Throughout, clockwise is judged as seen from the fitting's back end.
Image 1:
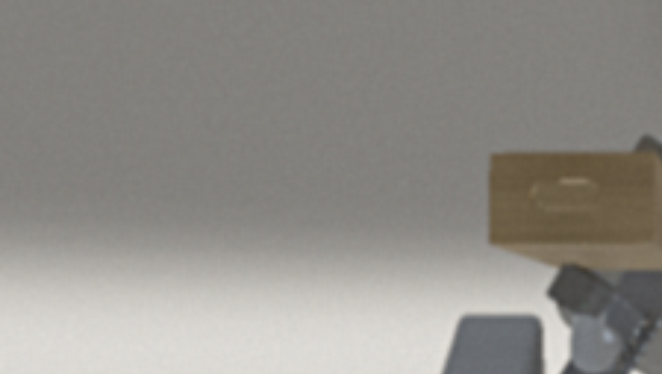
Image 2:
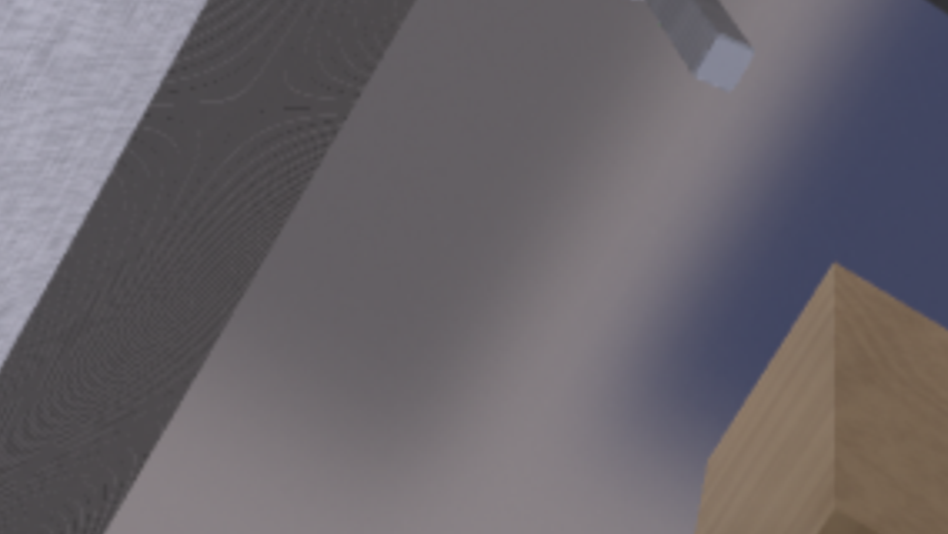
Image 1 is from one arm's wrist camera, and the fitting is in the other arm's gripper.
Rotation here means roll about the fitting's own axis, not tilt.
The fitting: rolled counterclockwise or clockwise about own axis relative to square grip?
clockwise
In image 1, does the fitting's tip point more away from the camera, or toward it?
toward
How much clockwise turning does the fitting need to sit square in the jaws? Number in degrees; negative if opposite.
-32
